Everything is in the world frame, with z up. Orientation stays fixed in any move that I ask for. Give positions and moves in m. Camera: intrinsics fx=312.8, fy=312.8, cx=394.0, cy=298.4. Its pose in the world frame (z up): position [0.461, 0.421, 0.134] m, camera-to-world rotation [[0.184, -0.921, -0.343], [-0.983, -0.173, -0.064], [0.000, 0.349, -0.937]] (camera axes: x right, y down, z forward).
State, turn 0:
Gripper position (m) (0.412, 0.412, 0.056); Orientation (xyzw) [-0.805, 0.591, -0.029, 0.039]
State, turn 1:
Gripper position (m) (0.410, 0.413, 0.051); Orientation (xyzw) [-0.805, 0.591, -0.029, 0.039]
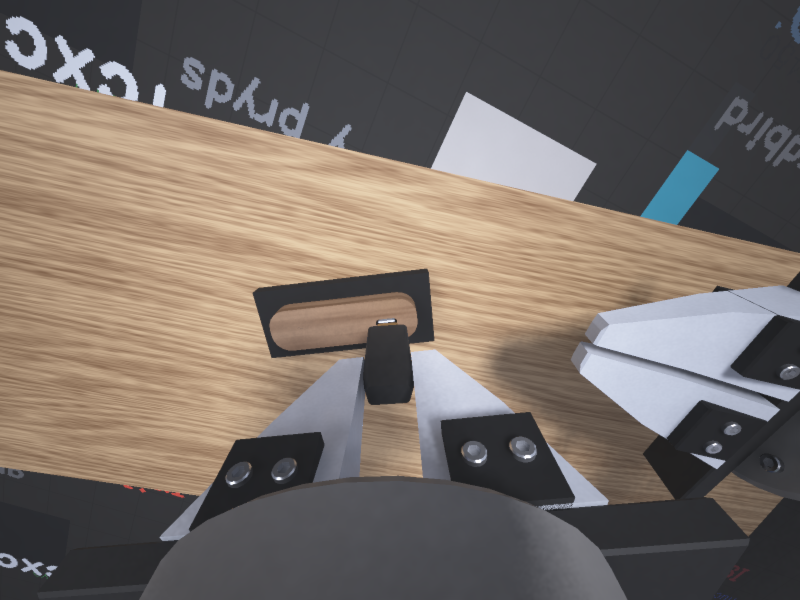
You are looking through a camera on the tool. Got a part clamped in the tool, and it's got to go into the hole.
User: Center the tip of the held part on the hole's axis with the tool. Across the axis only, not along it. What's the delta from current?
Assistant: (-0.003, 0.000, 0.000)
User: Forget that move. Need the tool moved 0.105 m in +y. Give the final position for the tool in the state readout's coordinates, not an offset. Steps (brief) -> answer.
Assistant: Now at (0.410, 0.413, 0.051)
Move by (0.000, 0.105, 0.000)
x: 0.410 + 0.000 = 0.410
y: 0.413 + 0.105 = 0.518
z: 0.051 + 0.000 = 0.051
So: (0.410, 0.518, 0.051)
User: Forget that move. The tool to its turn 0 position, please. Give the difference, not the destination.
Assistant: (0.002, -0.001, 0.005)
